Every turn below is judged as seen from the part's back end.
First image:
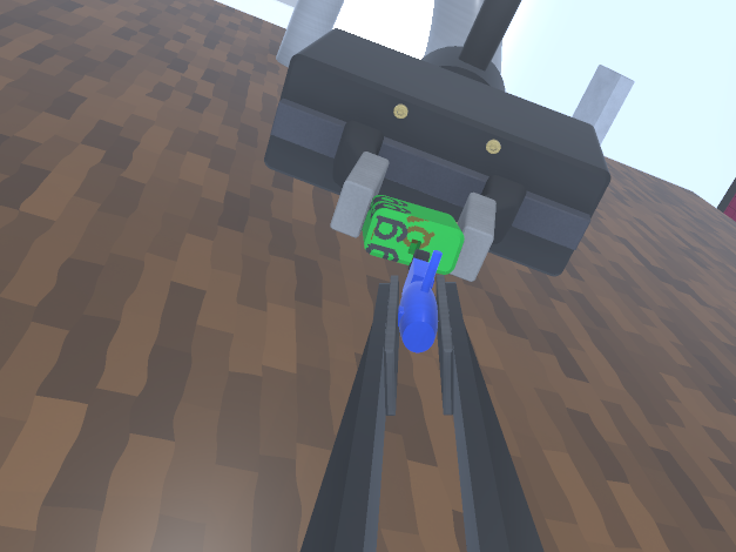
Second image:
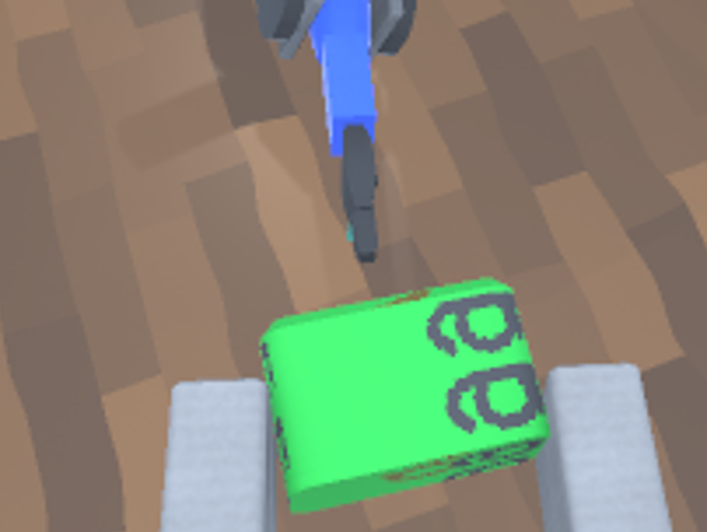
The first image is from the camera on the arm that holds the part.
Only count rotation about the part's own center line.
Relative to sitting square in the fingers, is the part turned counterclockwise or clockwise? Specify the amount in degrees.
clockwise, 19.0 deg
